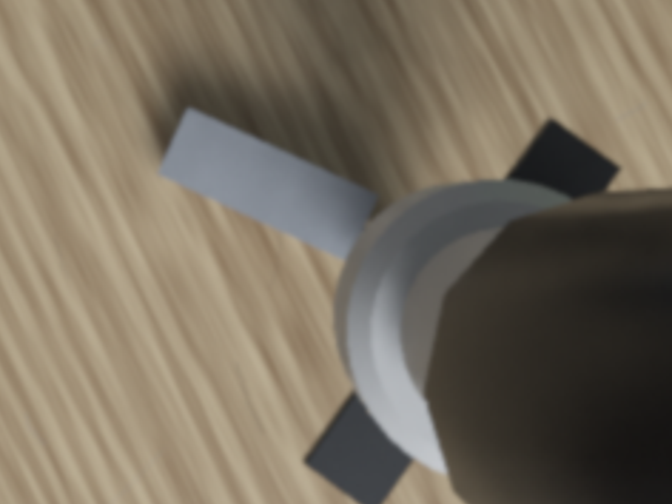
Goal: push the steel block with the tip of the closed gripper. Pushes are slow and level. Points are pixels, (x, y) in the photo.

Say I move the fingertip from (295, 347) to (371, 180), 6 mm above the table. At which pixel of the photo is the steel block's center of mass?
(266, 185)

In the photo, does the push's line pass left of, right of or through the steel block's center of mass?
Right of it

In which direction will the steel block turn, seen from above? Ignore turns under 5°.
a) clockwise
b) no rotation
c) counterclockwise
c
